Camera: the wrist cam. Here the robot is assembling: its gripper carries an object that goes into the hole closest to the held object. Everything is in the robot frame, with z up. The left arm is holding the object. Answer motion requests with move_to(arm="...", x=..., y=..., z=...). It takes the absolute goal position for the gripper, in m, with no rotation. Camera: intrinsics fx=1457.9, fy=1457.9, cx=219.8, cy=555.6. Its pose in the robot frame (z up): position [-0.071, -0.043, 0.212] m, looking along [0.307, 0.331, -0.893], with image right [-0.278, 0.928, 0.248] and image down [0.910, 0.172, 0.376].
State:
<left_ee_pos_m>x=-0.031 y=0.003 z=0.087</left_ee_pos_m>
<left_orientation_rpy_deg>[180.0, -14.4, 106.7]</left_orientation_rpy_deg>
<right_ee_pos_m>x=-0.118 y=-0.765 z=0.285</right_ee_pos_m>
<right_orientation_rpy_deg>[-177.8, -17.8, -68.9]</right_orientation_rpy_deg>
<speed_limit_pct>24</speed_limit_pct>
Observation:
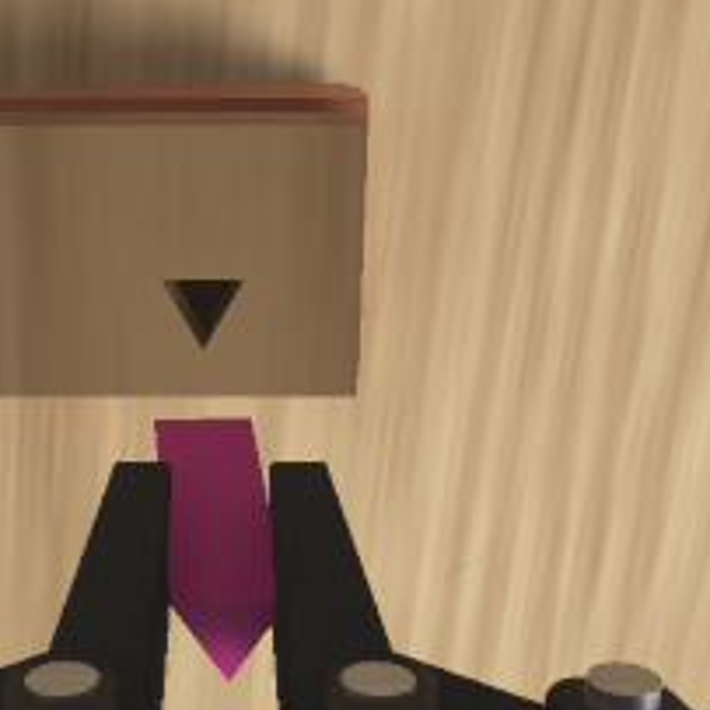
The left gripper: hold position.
move_to(arm="left", x=-0.031, y=0.003, z=0.087)
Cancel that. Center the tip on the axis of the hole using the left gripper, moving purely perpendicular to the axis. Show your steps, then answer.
Now at x=-0.031 y=0.003 z=0.087
Move by x=-0.005 y=-0.002 z=0.000
x: -0.031 - 0.005 = -0.036
y: 0.003 - 0.002 = 0.001
z: 0.087 + 0.000 = 0.087
Final answer: move_to(arm="left", x=-0.036, y=0.001, z=0.087)
